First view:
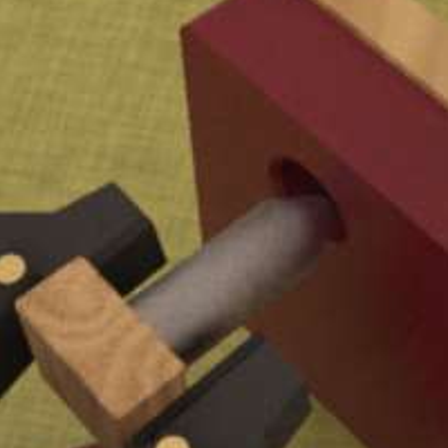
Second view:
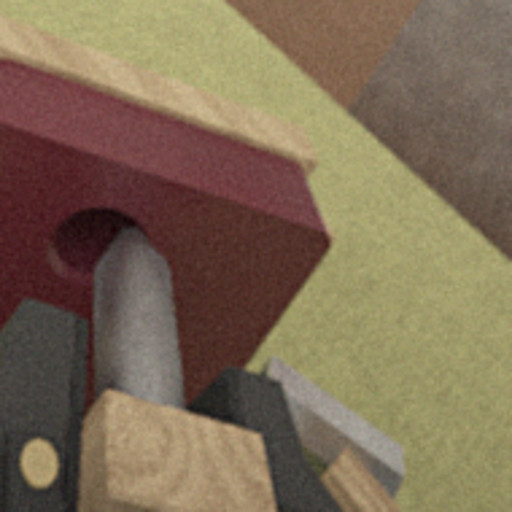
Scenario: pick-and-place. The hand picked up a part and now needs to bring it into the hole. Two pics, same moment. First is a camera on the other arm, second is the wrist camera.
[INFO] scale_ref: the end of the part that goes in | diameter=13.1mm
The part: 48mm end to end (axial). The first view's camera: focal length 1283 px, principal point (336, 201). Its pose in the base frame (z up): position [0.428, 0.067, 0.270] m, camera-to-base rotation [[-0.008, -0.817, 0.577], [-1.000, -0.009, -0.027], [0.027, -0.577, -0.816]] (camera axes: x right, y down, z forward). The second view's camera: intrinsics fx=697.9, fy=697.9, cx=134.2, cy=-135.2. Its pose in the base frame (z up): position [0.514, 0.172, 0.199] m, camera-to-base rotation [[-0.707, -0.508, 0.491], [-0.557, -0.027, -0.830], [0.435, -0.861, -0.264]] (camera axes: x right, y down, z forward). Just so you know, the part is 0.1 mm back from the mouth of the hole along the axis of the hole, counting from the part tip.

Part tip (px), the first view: (326, 206)
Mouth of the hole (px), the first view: (307, 205)
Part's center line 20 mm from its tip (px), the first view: (228, 280)
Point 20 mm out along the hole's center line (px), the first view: (212, 276)
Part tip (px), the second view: (129, 237)
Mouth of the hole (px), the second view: (97, 247)
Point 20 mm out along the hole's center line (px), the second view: (100, 352)
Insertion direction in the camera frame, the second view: [-0.07, -0.32, 0.94]
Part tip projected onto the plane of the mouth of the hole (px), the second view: (129, 236)
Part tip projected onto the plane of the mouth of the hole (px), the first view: (327, 206)
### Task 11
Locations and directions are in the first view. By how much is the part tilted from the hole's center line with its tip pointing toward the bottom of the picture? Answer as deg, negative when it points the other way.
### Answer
0
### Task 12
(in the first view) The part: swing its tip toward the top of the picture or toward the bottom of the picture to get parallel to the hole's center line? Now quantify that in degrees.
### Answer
0°
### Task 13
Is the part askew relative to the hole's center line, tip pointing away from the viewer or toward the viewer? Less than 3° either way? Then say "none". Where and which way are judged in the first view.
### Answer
none
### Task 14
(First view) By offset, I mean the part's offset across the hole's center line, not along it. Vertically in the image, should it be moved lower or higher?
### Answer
Higher
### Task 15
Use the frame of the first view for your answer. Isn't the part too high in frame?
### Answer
No
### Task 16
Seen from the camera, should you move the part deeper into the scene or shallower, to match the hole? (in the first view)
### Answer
Deeper
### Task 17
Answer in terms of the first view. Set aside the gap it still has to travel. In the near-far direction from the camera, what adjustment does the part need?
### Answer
Move it farther from the camera.
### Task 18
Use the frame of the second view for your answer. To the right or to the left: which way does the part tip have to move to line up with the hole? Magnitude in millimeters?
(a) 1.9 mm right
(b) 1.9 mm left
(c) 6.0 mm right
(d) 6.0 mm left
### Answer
d
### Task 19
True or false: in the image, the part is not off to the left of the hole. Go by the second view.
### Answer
True
